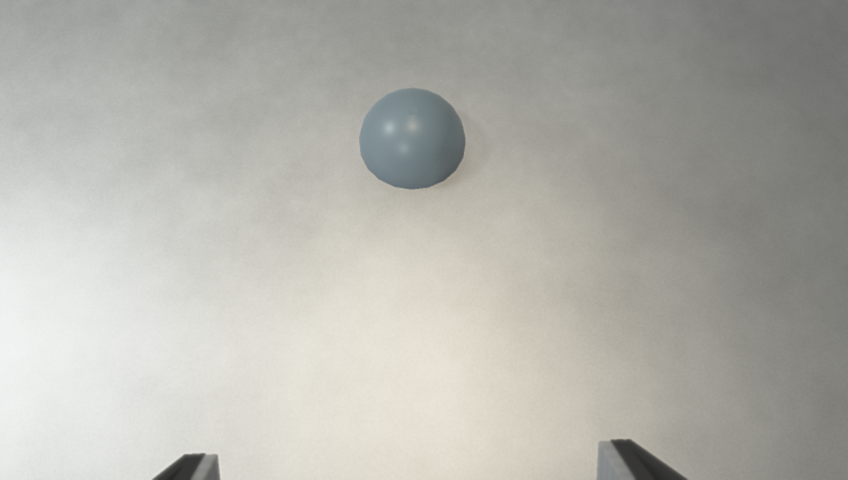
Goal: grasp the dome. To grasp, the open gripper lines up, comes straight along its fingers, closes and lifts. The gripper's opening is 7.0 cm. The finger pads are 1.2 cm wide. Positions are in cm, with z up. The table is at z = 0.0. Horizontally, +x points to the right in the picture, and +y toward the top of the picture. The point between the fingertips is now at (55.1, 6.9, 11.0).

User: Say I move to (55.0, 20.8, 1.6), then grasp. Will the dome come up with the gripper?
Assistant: No

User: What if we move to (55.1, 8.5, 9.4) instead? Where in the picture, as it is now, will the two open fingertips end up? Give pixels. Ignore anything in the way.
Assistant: (253, 404) and (566, 394)

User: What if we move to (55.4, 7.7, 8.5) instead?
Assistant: (275, 446) and (575, 436)

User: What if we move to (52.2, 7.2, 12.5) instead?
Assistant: (16, 462) and (447, 447)

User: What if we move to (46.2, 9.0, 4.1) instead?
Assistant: (7, 409) and (238, 402)
